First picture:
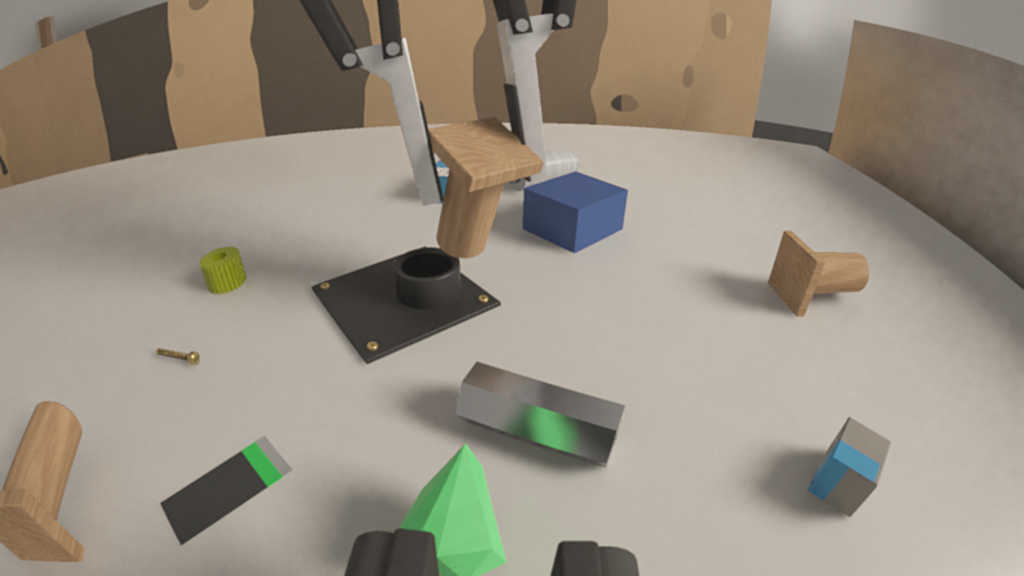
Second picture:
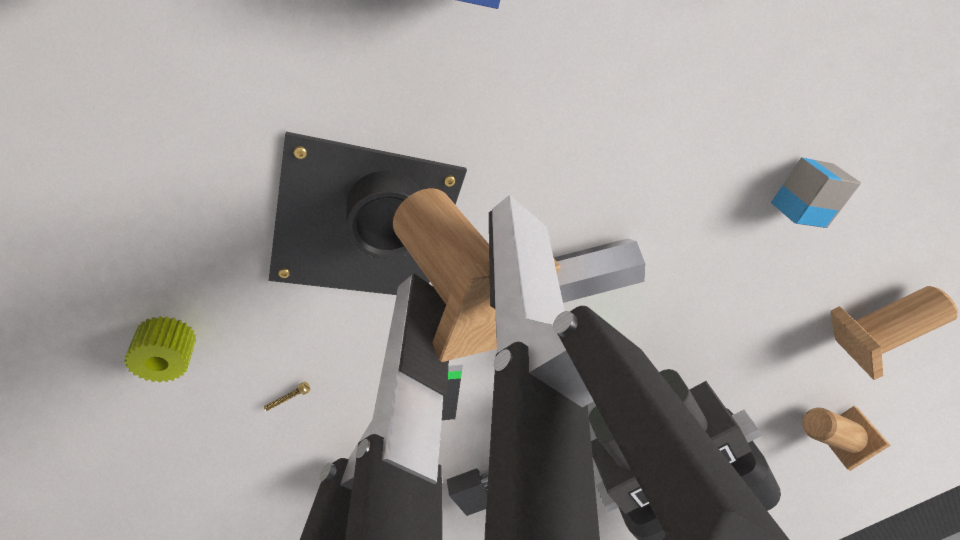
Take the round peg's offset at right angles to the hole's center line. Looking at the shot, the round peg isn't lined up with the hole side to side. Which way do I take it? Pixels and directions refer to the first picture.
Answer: Left
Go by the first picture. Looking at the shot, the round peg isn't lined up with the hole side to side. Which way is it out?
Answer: Right
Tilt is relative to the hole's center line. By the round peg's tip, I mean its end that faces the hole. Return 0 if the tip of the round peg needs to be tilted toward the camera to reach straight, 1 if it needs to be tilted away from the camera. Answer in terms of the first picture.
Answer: 0
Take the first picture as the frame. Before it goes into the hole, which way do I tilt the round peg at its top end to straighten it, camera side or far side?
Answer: Far side
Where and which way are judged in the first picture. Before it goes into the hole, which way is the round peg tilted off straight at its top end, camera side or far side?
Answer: Camera side
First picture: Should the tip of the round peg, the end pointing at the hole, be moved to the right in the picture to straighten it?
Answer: Yes
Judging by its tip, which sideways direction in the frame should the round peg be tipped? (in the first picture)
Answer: Right
